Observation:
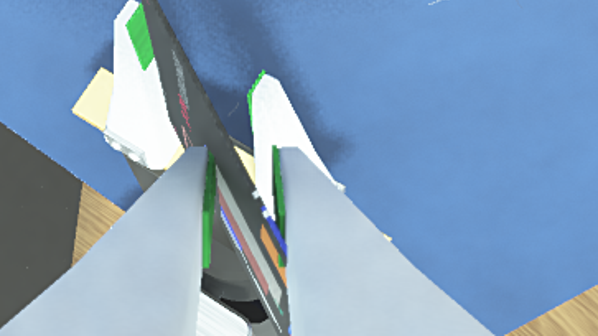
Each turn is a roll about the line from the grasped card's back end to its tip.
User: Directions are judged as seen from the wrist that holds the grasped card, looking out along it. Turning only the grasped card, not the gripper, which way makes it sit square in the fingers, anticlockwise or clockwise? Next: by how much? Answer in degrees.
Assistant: 28° clockwise
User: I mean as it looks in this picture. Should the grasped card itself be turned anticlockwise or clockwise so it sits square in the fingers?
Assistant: Clockwise
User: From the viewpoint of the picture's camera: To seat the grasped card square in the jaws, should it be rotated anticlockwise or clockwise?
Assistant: Clockwise
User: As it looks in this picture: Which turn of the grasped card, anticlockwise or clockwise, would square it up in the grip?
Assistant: Clockwise
